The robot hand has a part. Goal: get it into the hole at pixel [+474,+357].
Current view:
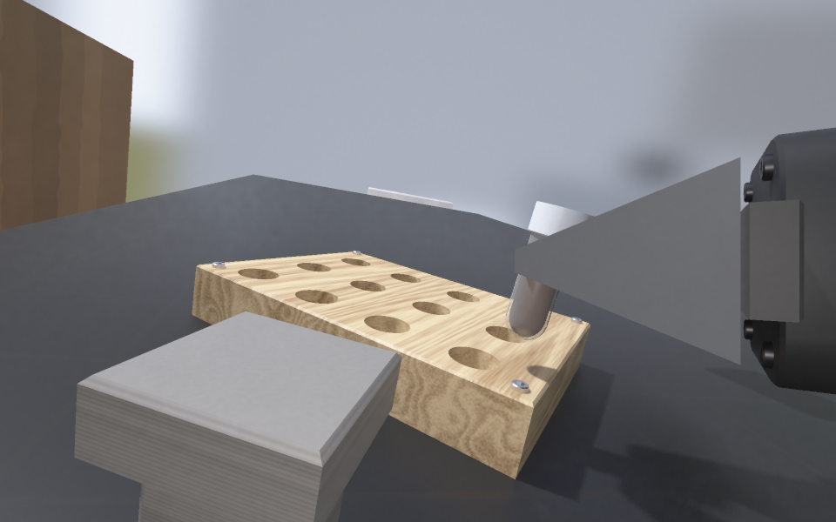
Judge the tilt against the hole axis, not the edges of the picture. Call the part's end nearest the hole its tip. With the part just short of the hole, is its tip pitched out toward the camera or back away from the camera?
Out toward the camera
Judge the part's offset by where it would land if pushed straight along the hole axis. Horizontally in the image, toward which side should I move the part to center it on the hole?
The left.
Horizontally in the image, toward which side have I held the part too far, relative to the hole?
The right.
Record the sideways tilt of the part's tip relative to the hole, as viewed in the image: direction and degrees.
Left, 4.1°
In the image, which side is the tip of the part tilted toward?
Left
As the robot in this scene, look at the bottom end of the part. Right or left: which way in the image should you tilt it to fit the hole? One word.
right
